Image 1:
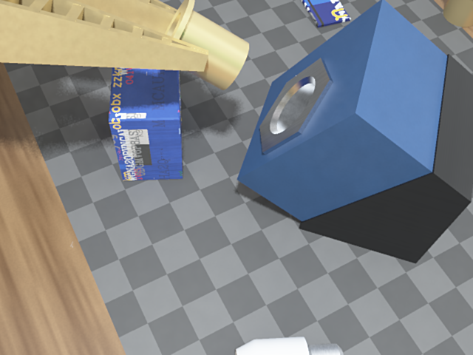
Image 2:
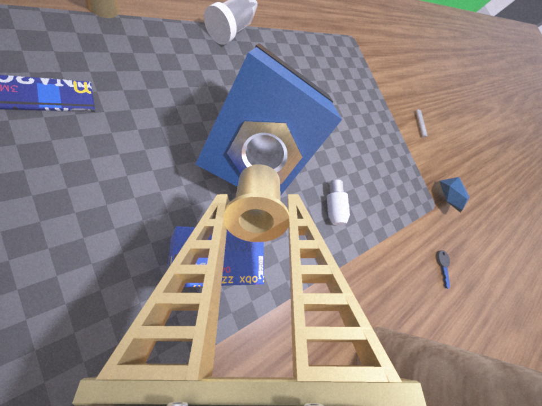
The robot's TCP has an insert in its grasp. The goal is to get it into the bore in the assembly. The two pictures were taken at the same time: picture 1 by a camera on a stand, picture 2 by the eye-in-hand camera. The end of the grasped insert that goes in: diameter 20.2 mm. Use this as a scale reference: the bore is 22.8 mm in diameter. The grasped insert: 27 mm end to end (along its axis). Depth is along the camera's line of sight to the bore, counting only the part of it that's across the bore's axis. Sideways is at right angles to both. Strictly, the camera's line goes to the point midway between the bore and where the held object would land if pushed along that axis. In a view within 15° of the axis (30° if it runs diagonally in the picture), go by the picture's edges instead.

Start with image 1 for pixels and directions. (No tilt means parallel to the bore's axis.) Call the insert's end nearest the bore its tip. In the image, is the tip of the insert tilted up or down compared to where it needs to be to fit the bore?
up
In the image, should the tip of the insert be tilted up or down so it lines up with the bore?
down
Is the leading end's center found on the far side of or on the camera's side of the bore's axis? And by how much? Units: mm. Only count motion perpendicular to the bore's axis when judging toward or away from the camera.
far side, 1 mm
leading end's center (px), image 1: (234, 66)
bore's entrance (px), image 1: (291, 104)
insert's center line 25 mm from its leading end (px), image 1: (176, 33)
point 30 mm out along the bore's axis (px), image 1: (231, 60)
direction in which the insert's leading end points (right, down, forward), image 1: [0.85, 0.41, 0.34]
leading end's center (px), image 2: (259, 181)
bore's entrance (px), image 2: (264, 155)
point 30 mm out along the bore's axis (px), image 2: (259, 182)
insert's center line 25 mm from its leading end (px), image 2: (256, 218)
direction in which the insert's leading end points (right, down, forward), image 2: [0.01, -0.68, 0.74]
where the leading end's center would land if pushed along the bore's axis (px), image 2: (264, 156)
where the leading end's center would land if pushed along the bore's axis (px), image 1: (289, 106)
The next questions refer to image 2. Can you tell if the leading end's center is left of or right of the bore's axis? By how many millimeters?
0 mm
